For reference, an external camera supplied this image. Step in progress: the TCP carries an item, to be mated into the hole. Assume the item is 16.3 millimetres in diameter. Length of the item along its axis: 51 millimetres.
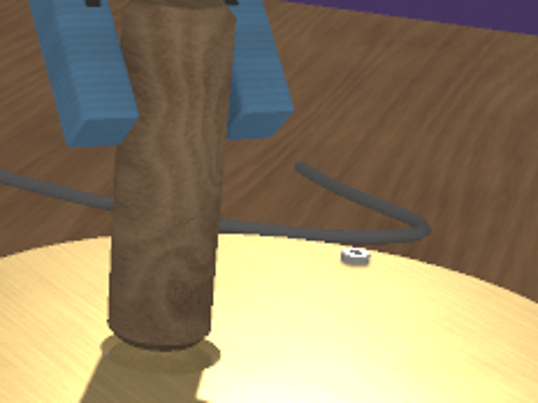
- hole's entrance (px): [160, 350]
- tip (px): [158, 336]
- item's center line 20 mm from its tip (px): [166, 213]
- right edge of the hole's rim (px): [213, 354]
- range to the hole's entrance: 25.6 cm
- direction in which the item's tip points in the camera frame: [-0.09, 0.87, 0.48]
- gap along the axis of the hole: 2.1 mm
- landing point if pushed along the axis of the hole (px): [157, 348]
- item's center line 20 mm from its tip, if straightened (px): [166, 213]
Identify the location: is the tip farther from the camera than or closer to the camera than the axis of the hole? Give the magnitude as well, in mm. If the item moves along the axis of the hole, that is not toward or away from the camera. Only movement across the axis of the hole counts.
0.8 mm farther
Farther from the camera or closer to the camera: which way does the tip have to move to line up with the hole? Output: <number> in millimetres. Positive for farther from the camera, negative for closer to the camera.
-0.8
